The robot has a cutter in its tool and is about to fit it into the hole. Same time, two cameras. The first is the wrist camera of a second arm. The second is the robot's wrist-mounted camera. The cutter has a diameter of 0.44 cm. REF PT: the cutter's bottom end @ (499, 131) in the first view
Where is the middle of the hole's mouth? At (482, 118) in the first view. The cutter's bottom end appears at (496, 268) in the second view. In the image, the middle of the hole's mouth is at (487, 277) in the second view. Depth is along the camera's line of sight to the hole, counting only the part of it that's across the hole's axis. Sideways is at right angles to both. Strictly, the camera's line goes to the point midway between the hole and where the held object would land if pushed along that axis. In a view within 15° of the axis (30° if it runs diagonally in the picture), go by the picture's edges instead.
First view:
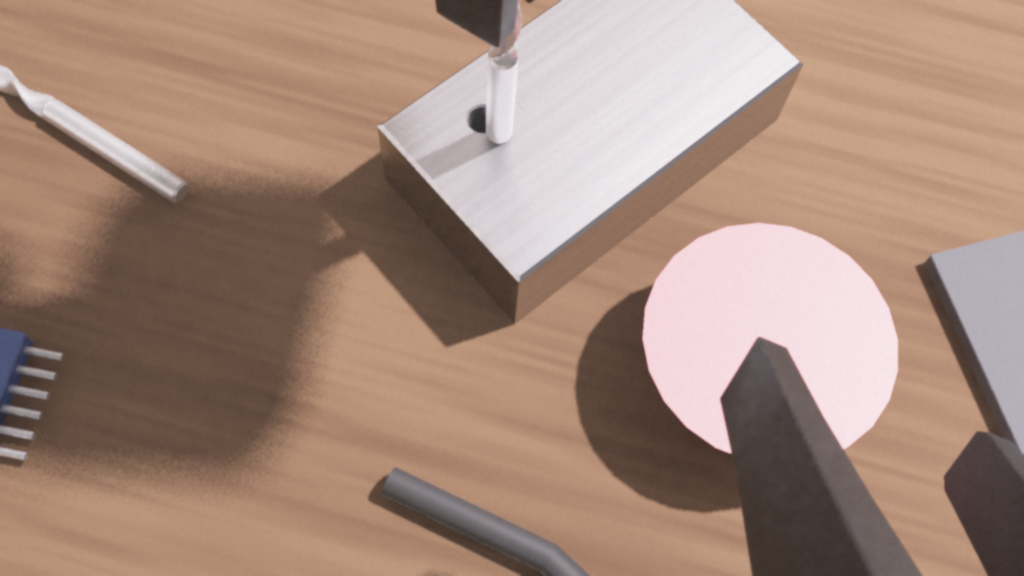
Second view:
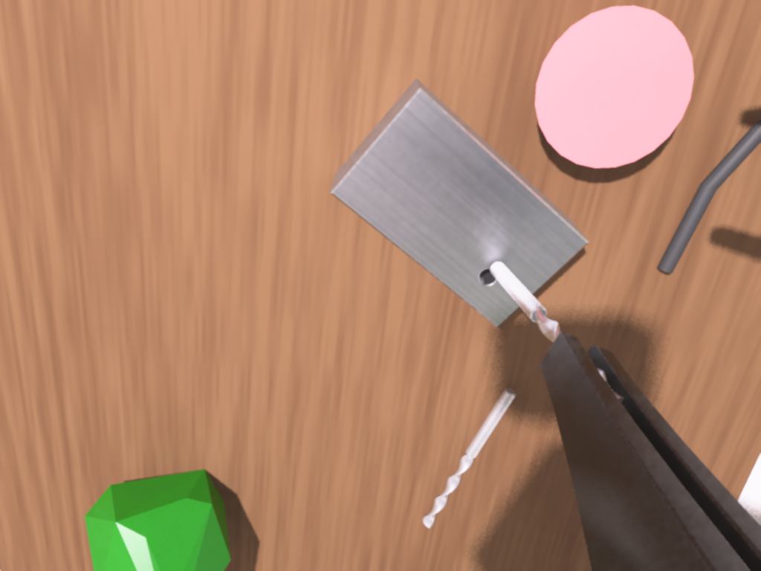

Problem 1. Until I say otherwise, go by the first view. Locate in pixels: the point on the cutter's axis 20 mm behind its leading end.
(501, 85)

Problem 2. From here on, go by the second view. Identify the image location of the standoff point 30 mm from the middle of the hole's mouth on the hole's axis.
(506, 327)

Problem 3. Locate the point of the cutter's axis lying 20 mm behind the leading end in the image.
(522, 296)

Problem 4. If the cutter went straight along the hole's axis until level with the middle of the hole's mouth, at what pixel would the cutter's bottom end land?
(496, 267)

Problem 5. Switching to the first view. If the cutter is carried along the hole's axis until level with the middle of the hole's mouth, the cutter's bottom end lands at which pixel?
(498, 133)

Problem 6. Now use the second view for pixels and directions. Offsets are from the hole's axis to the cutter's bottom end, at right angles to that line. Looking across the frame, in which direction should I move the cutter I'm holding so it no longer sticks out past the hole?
To the left.

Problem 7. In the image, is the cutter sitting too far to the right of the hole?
Yes

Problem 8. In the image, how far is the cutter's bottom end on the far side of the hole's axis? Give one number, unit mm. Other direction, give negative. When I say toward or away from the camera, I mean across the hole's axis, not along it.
-2.0

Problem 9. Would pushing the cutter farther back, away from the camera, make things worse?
No

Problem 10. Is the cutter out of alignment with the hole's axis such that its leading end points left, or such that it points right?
Left

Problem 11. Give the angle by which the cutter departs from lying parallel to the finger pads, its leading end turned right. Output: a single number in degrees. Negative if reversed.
-8.2

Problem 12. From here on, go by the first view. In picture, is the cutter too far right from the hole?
Yes

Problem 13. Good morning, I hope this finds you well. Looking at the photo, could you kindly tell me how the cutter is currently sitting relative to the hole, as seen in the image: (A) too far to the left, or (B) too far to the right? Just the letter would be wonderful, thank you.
B
